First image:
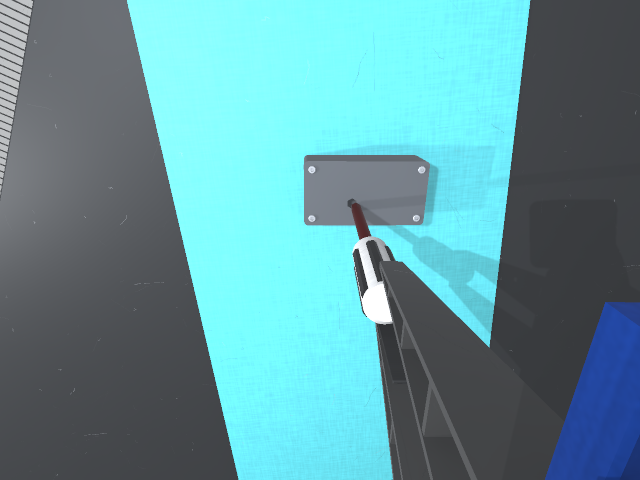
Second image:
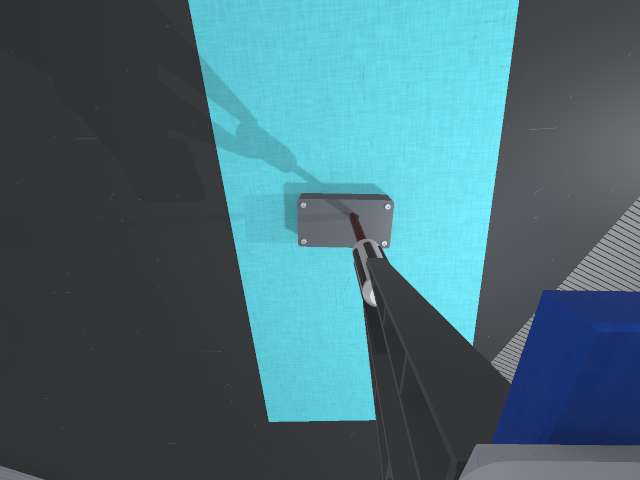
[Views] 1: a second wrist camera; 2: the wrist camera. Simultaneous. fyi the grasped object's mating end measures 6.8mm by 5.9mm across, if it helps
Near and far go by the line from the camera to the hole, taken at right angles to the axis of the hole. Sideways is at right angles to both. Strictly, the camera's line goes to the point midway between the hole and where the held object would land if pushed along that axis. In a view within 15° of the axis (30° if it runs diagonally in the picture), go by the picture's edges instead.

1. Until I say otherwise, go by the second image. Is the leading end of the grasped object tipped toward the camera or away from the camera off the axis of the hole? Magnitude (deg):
toward, 1 degree
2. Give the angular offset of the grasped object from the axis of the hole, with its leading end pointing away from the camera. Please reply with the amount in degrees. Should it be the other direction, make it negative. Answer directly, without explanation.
-1
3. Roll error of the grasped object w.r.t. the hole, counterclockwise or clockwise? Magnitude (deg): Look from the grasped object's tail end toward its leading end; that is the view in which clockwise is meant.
0 degrees
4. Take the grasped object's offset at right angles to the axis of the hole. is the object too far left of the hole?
yes
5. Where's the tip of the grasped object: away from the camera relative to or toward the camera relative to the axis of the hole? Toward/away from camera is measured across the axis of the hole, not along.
toward
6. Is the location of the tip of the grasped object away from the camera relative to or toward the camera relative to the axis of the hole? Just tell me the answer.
toward
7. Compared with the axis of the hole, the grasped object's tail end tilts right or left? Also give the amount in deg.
right, 2 degrees
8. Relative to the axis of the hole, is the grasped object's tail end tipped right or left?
right
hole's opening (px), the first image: (351, 203)
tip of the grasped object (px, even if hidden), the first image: (355, 207)
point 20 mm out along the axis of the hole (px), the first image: (355, 212)
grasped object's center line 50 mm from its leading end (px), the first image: (363, 232)
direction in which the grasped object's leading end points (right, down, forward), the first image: [0.00, -0.36, 0.93]
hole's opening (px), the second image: (355, 217)
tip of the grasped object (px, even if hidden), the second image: (352, 215)
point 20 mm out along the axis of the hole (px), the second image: (356, 224)
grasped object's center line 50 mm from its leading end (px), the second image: (360, 235)
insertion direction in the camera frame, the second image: [0.04, -0.35, 0.94]
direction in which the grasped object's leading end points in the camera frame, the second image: [0.00, -0.36, 0.93]
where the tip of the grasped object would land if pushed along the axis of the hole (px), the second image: (352, 215)
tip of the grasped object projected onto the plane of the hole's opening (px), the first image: (355, 206)
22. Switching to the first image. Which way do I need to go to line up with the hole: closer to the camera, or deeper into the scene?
Closer to the camera.
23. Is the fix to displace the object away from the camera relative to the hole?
No
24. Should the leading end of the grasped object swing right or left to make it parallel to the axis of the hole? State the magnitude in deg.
left, 2 degrees
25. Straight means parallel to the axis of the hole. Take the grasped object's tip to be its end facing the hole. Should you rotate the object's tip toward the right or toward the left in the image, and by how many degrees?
Toward the left, 2°
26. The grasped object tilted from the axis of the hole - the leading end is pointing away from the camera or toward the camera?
away
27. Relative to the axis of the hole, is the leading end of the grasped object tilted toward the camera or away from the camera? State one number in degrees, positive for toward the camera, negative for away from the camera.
-2
